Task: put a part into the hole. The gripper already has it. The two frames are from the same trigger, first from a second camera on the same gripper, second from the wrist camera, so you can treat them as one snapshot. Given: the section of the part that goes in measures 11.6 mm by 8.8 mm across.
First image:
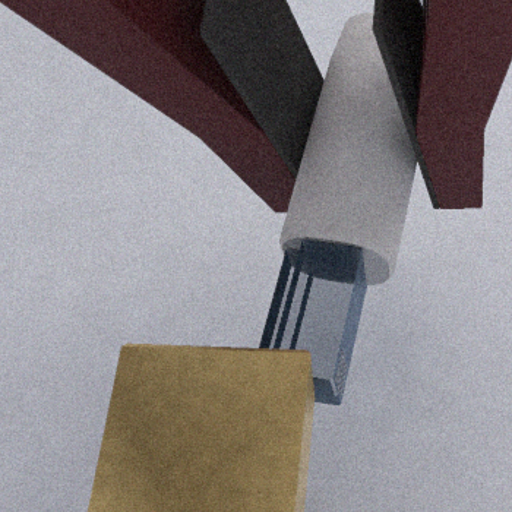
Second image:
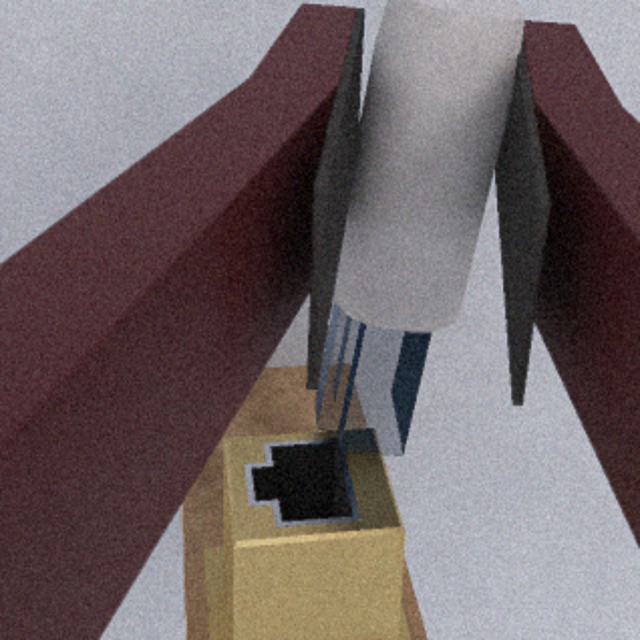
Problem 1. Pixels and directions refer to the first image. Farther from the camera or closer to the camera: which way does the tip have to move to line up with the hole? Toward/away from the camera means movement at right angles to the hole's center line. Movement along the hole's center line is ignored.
Closer
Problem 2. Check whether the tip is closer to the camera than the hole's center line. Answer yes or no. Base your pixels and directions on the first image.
No
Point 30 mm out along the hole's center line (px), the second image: (319, 203)
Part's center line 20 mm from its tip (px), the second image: (402, 255)
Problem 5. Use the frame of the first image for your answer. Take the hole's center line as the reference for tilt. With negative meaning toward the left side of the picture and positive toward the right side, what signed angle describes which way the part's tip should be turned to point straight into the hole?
+8°
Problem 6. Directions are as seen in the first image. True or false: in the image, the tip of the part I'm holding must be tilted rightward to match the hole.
True
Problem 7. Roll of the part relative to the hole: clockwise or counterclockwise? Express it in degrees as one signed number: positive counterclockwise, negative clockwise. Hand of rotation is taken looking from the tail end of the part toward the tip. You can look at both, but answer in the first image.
-4
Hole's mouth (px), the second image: (310, 480)
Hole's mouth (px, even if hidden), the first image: (228, 371)
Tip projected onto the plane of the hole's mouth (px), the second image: (366, 426)
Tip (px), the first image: (306, 389)
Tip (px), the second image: (366, 421)
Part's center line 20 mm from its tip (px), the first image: (346, 224)
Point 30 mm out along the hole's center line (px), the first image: (265, 112)
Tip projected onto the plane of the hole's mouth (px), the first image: (305, 394)
